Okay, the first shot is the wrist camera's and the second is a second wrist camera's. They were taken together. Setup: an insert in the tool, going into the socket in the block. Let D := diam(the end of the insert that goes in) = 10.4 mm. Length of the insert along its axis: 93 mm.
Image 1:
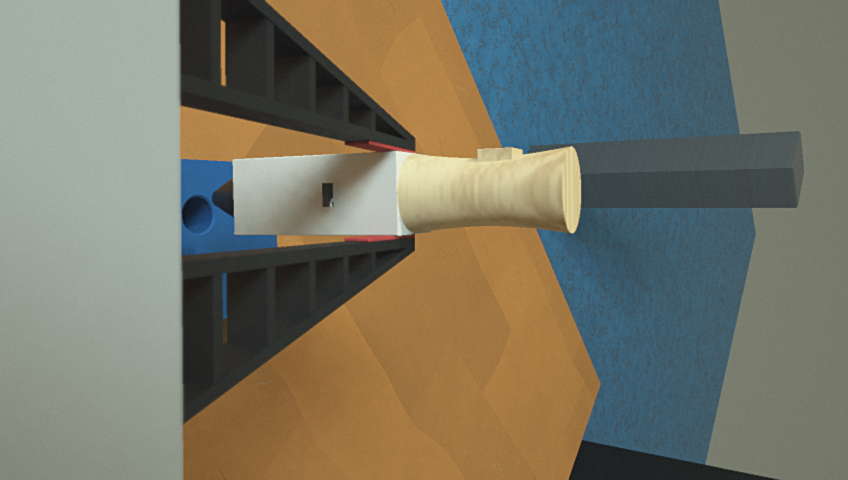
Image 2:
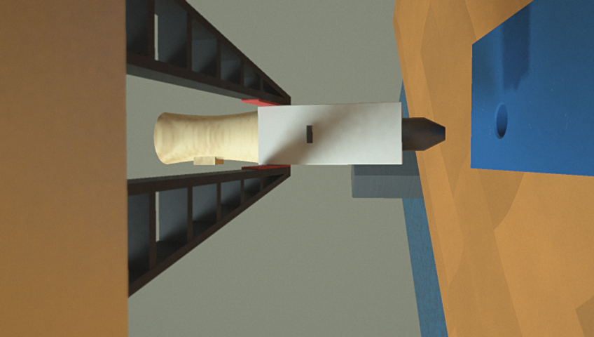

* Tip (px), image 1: (217, 198)
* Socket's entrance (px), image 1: (198, 215)
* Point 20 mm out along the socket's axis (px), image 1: (245, 215)
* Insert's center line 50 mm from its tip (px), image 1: (388, 194)
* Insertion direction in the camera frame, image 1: [-0.82, -0.03, 0.57]
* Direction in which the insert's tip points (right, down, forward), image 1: [-0.91, -0.01, 0.41]
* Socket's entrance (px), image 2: (500, 120)
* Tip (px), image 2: (445, 133)
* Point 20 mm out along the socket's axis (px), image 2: (437, 120)
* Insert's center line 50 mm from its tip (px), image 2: (286, 136)
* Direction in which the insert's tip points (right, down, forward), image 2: [0.97, 0.00, -0.23]
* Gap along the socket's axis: 20 mm
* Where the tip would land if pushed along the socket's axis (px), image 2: (512, 133)
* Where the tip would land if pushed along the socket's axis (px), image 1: (169, 198)

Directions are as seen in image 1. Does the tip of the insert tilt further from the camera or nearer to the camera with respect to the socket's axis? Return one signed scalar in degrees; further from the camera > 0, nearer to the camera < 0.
-11

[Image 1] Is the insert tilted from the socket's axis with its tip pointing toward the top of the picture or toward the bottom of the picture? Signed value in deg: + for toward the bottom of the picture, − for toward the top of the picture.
+1

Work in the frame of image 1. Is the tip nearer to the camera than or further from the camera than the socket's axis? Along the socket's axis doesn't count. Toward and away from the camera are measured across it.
Nearer

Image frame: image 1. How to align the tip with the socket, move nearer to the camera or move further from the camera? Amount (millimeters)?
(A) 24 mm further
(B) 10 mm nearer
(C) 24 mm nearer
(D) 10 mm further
D
